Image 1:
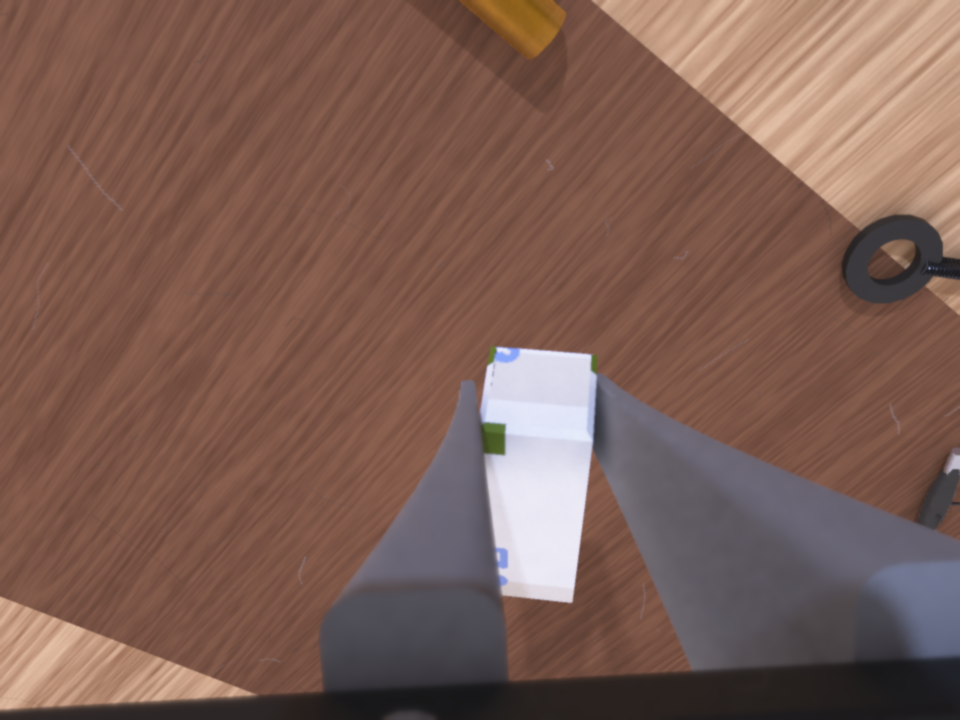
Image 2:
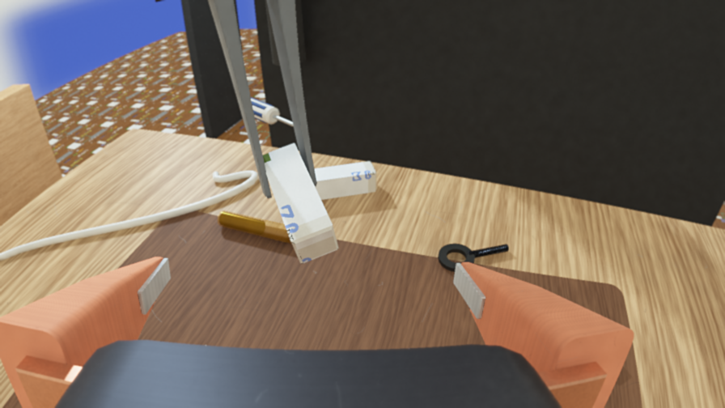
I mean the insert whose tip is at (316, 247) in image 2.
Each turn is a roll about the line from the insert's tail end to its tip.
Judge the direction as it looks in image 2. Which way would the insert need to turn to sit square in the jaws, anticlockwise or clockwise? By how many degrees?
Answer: 10.0° clockwise
